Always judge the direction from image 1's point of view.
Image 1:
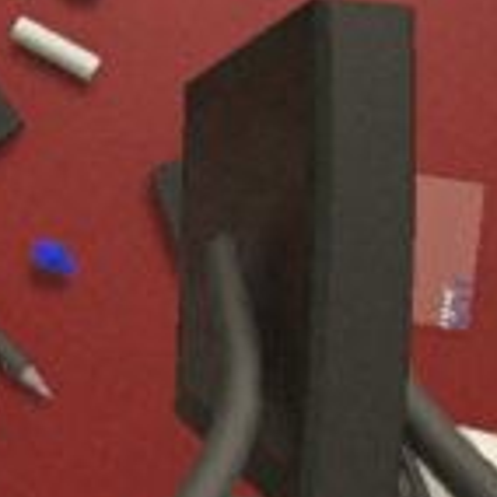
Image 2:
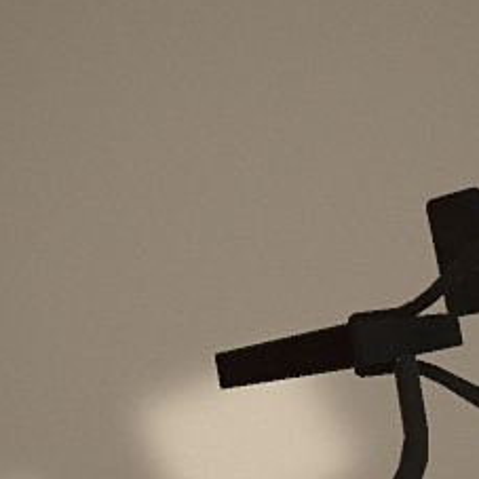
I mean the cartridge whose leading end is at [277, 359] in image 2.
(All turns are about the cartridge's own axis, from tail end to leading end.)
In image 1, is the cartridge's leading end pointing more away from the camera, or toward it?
away
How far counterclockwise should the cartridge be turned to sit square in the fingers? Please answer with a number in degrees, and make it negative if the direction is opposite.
3.9
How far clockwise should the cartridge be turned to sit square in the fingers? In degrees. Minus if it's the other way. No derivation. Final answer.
-3.9
